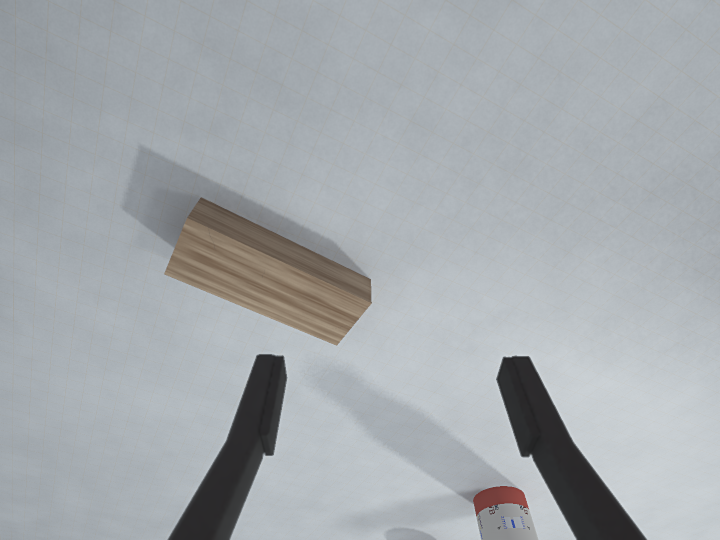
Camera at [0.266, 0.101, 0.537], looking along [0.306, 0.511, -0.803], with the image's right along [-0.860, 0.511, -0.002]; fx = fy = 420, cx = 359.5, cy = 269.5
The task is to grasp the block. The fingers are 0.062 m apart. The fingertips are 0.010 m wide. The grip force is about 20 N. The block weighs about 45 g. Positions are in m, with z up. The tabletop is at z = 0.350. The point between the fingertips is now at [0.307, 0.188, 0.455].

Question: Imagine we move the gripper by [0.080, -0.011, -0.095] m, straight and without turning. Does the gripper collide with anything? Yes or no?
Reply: Yes
